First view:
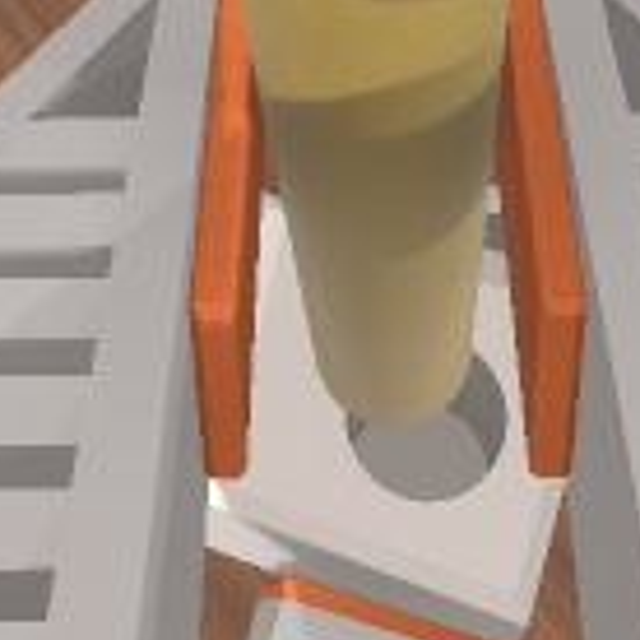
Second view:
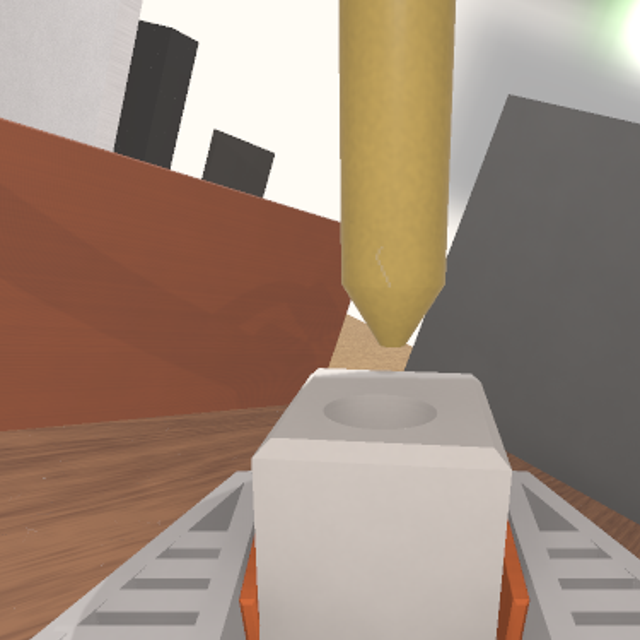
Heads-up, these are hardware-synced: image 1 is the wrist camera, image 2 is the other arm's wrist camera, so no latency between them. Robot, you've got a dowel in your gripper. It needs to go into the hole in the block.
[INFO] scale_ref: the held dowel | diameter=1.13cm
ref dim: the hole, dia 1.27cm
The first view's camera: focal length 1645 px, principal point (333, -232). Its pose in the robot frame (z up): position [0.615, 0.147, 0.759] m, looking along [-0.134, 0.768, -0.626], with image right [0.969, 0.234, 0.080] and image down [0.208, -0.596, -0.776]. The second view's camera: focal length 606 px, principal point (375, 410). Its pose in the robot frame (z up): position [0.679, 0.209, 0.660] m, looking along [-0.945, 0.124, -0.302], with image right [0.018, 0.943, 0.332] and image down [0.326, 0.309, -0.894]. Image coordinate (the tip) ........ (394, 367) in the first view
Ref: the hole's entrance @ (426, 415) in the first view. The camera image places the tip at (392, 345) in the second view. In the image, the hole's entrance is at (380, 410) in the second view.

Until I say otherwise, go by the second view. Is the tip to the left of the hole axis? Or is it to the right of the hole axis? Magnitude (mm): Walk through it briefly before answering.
Tip at (392, 345), hole at (380, 410)
Gap along the axis ≈ 6.8 mm
Pushed straight in, it lands at (390, 402)
Its miss has a component of 10.3 px to the right
Scale that way ≈ 8.82 px/mm
Offset = 10.3 / 8.82 = 1.2 mm
=> 1.2 mm right

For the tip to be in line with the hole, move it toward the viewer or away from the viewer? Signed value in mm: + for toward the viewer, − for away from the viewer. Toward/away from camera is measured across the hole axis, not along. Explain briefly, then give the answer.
The second view: tip at (392, 345), hole at (380, 410)
The first view: tip at (394, 367), hole at (426, 415)
Let g be the gap along the axis, d the offset away from the second view's camera, and s the offset to the right in the second view
s ≈ 1.2 mm
In the second view it looks 7.4 mm out along the axis: 0.95 g + 0.3 d = 7.4
In the first view it looks -2.8 mm across the axis (right is positive): -0.99 d + 0.13 s = -2.8
Solving: g = 6.8 mm, d = 3.0 mm
=> 3.0

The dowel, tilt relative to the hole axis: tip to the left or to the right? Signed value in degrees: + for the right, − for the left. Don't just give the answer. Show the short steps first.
Tip at (392, 345)
30 mm back along its center line: (396, 42)
If it were straight, that would be at (401, 40)
The difference has a component of 4.5 px to the left
At about 10.23 px/mm, that's 4.5 / 10.23 = 0.4 mm
Its back end leans asin(0.4 / 30) = 1° that way, so its tip points to the right
=> 1

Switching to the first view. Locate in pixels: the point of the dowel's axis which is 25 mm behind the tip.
(389, 270)

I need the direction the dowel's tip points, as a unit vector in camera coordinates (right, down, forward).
[0.04, 0.55, 0.84]

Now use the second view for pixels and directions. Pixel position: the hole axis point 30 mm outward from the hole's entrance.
(387, 112)

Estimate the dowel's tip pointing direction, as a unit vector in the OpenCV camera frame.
[-0.01, 0.96, 0.28]

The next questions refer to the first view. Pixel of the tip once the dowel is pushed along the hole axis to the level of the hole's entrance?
(393, 388)

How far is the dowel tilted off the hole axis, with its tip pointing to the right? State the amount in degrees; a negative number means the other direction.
1

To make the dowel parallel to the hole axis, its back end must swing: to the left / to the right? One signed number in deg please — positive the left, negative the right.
-1
